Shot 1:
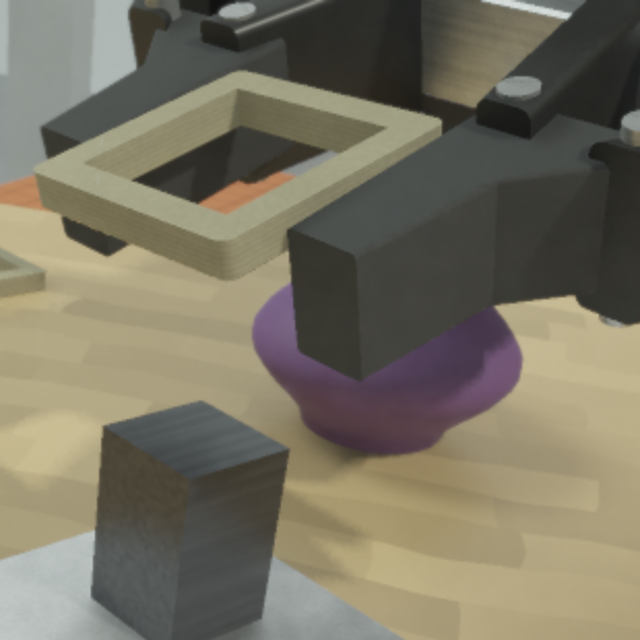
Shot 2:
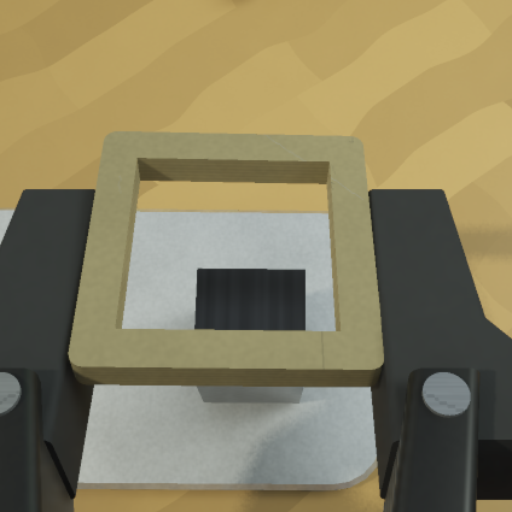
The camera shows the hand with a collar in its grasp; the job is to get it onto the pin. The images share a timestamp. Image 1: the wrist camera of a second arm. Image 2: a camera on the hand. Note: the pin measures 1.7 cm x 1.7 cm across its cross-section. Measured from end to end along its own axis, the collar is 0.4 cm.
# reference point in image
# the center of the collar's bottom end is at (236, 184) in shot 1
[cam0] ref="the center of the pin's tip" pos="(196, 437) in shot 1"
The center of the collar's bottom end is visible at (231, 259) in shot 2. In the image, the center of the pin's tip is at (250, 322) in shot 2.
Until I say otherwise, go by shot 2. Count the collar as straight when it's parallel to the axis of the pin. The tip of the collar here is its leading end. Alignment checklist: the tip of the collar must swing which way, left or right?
right

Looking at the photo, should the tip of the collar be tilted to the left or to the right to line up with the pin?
To the right.

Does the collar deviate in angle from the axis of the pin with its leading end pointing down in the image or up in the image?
down

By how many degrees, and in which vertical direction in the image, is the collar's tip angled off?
17° down

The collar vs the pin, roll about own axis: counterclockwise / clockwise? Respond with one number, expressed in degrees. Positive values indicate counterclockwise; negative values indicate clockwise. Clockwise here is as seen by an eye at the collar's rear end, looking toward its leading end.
0

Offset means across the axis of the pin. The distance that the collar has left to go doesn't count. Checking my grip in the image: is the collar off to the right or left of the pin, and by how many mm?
Left, 2 mm

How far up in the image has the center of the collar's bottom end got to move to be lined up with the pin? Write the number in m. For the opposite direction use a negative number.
0.000

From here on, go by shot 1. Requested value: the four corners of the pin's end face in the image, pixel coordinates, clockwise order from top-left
(102, 425), (201, 399), (290, 448), (189, 479)

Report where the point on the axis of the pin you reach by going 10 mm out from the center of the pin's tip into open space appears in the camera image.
(204, 362)

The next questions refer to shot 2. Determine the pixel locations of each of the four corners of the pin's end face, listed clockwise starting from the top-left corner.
(197, 268), (305, 269), (306, 378), (192, 377)

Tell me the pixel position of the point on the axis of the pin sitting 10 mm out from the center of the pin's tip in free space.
(249, 305)

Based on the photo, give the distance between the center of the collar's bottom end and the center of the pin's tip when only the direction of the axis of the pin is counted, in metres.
0.032

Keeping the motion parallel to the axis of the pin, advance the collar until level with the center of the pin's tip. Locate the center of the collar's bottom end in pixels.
(238, 321)

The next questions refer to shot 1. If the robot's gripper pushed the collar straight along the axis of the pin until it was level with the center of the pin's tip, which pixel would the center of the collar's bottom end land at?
(205, 442)
